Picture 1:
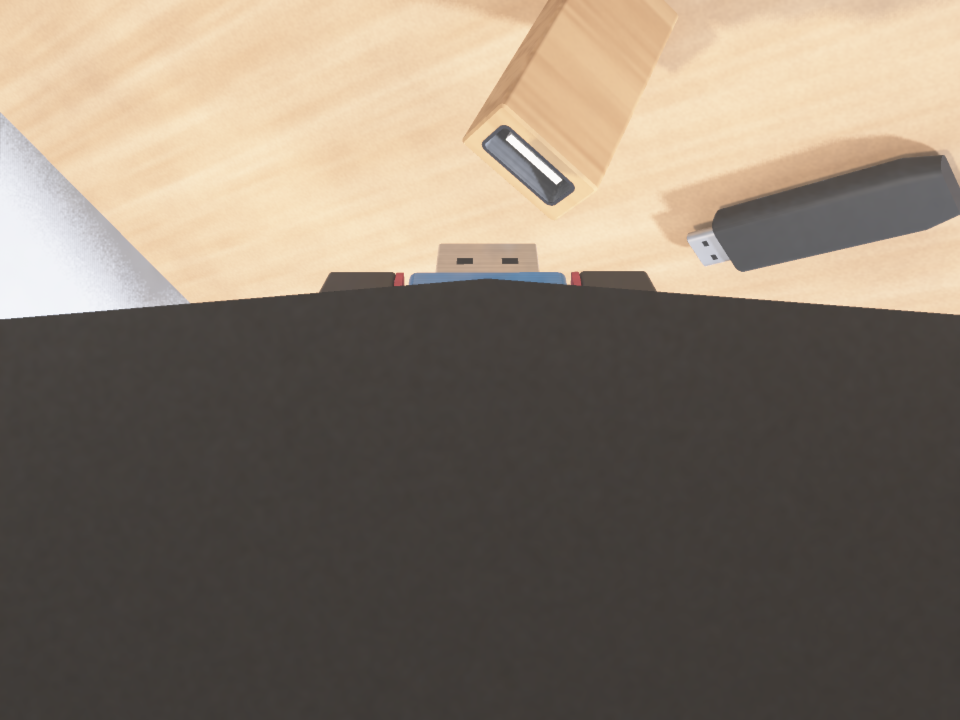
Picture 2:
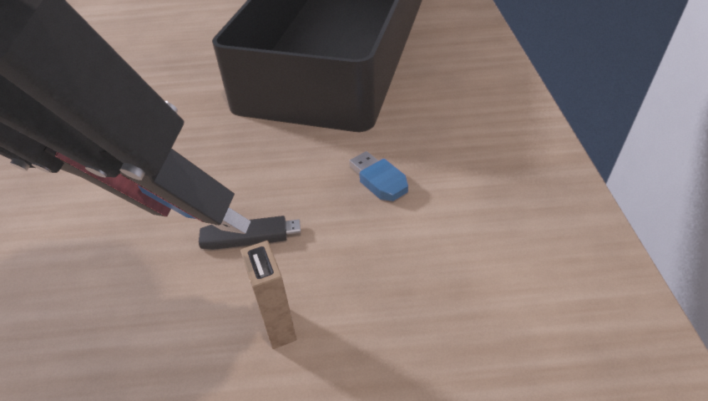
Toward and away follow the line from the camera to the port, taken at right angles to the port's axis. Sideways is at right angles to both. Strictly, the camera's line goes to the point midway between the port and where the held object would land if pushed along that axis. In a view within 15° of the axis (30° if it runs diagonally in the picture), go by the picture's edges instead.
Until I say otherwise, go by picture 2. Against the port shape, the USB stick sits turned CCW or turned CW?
CCW

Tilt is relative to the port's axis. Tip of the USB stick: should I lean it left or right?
Left.

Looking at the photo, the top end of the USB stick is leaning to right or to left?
left

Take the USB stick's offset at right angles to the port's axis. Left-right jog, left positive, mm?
-4.2 mm

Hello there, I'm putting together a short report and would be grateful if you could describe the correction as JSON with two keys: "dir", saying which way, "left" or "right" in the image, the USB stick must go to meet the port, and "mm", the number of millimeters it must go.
{"dir": "right", "mm": 4.2}

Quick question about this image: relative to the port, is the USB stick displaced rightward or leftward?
It's displaced leftward.
